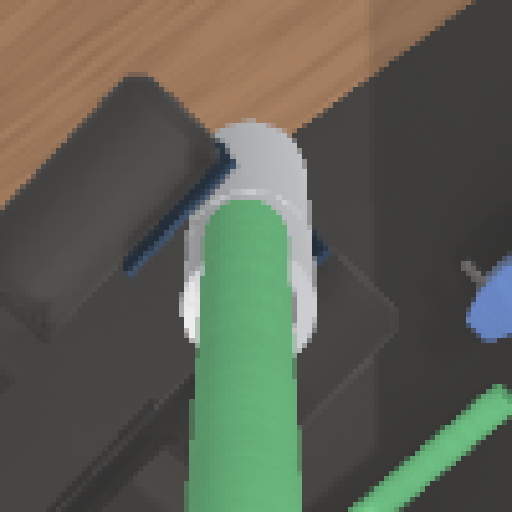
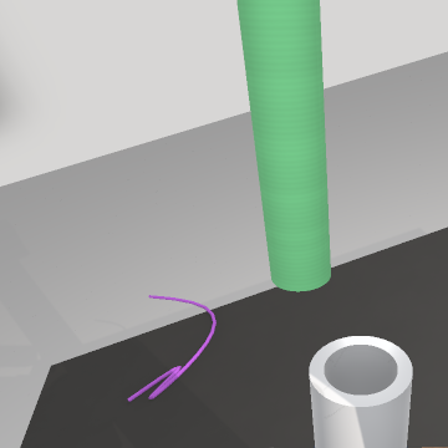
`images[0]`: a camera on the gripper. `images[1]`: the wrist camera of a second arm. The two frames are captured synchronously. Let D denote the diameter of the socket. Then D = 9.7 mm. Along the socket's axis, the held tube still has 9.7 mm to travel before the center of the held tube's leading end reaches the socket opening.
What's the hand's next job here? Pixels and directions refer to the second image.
Shift the held tube 7.3 mm right and 8.1 mm toward the camera. Then guide it straight in.
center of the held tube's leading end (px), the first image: [245, 238]
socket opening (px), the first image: [249, 309]
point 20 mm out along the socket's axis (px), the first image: [249, 390]
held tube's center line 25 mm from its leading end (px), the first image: [245, 342]
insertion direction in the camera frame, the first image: [0.00, -0.41, 0.91]
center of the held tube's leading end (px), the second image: [301, 275]
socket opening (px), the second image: [360, 368]
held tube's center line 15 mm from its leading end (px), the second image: [292, 163]
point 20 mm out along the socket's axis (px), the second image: [360, 229]
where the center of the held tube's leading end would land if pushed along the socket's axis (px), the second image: [306, 332]
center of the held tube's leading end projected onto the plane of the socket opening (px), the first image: [245, 205]
